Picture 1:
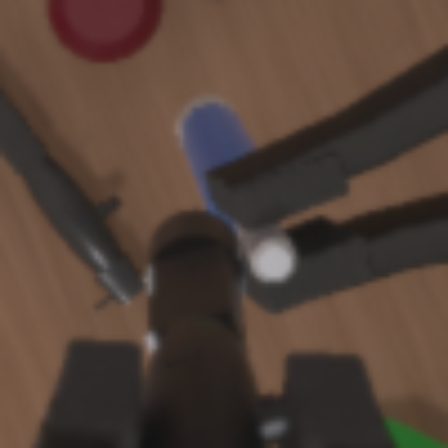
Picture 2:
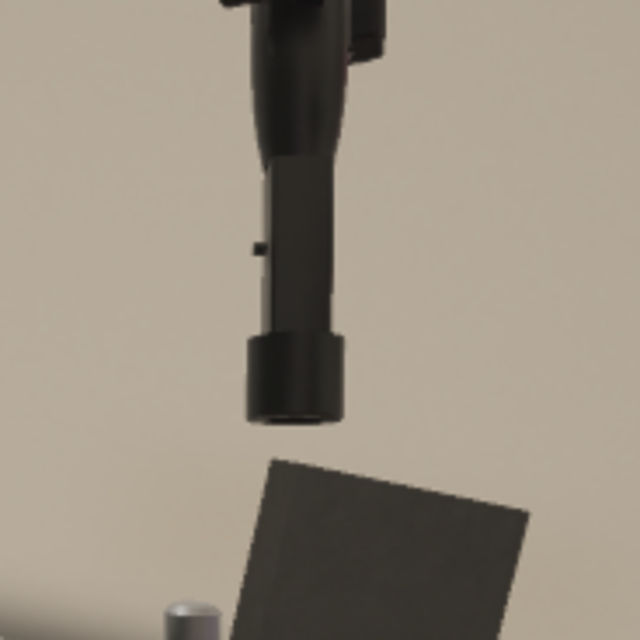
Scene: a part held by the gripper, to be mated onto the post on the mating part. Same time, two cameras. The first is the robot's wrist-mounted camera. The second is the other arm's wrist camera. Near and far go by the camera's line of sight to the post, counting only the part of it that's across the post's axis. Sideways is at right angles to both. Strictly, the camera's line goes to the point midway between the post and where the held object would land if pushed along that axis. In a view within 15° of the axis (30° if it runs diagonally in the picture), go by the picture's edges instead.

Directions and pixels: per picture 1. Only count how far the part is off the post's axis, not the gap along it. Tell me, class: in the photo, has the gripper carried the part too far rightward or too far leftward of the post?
It has carried it too far leftward.

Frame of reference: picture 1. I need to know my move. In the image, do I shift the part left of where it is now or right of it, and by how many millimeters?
Right of it, 10.5 mm

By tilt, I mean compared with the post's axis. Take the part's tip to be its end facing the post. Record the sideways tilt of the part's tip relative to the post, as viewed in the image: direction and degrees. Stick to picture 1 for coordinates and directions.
Right, 5°

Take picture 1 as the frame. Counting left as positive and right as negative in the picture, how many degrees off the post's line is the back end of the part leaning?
5°

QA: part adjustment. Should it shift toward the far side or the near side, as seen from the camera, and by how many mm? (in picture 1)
Far side, 14.4 mm

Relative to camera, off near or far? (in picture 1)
Near
